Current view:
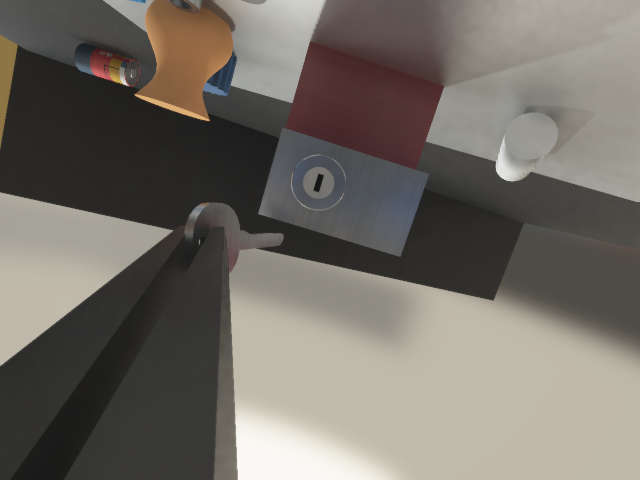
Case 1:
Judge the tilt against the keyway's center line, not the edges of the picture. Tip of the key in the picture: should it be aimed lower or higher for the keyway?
higher
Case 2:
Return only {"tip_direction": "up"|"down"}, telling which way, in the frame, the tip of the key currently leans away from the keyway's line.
{"tip_direction": "down"}
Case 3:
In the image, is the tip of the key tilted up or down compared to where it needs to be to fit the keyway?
down
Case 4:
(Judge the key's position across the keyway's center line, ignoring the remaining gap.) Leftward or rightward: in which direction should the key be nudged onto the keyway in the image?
Rightward
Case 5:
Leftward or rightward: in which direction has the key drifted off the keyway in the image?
Leftward
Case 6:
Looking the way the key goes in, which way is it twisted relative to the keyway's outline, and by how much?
Counterclockwise, 16°
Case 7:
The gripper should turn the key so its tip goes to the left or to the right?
So the tip goes to the left.
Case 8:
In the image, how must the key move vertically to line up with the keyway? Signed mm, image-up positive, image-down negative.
+21.6 mm
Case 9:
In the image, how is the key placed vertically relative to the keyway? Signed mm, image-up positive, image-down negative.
-21.6 mm
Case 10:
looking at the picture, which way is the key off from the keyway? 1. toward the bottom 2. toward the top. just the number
1
